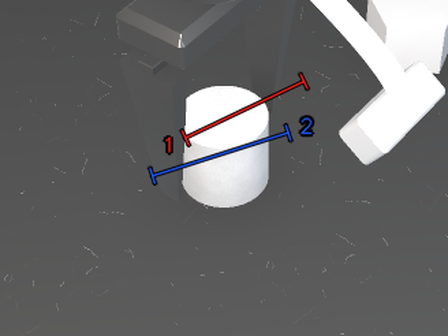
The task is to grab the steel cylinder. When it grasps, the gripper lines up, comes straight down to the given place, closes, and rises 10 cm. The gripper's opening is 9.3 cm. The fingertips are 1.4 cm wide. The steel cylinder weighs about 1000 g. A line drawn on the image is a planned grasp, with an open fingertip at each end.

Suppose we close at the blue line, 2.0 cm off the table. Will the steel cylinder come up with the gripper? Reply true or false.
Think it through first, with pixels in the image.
Open fingertips: (152, 175) and (288, 132)
Way in: clear.
The fingers overlap it by 3.2 cm from their tips.
Width at the pads: 5.6 cm
Once gripped, the pads press on it head-on.
Weight: about 1000 g
Center of mass: (224, 146), 0.0 cm horizontally from the middle of where it's gripped
The pads can hold that.
Answer: true
